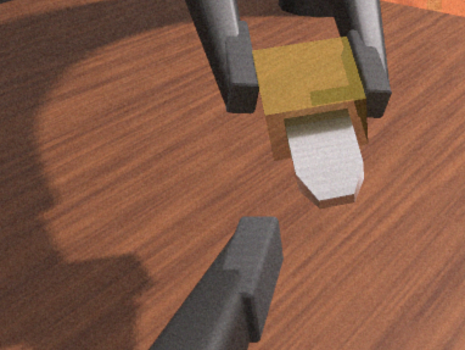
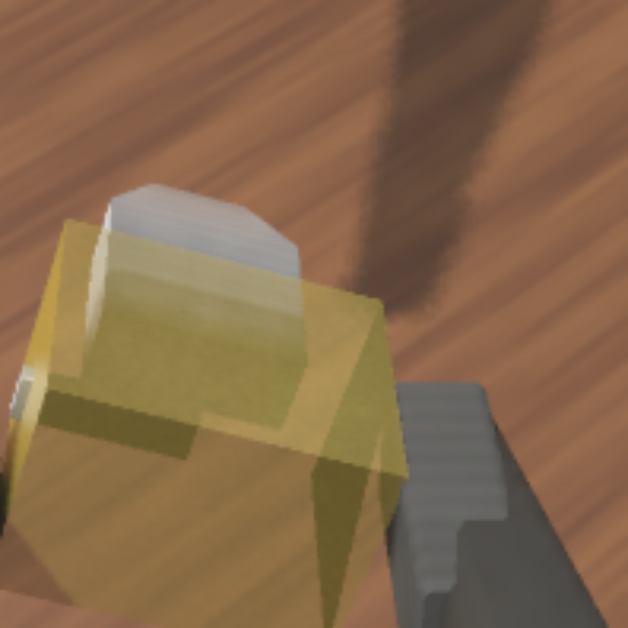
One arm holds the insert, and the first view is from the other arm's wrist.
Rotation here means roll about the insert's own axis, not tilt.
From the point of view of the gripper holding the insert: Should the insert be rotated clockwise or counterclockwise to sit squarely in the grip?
Counterclockwise
